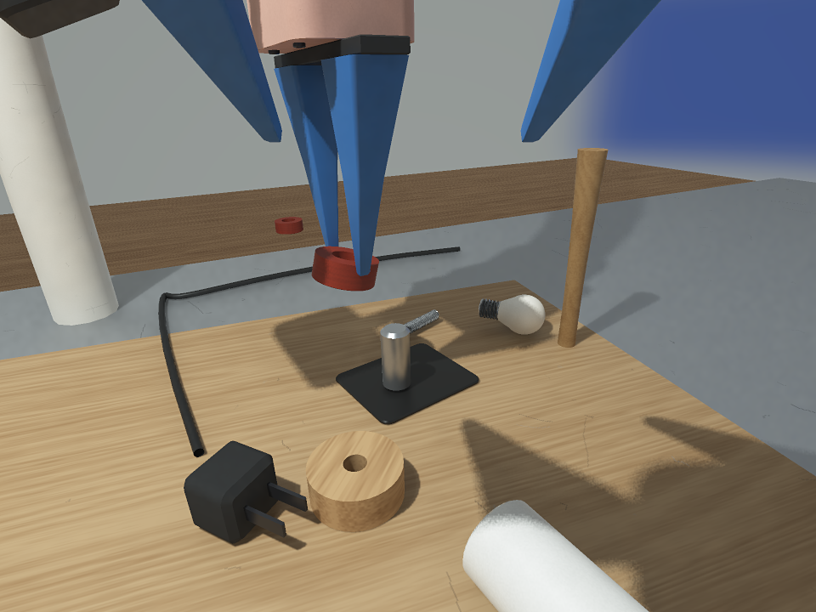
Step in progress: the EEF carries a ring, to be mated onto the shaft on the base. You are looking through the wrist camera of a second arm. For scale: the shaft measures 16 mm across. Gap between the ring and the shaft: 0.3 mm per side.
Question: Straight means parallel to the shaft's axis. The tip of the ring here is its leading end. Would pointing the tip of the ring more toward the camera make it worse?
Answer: Yes
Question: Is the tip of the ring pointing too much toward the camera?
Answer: Yes
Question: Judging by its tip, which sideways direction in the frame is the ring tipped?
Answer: Left
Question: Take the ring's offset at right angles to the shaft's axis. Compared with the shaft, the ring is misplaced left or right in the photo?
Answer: Left
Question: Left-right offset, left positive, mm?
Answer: 25.9 mm
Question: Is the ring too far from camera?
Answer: Yes
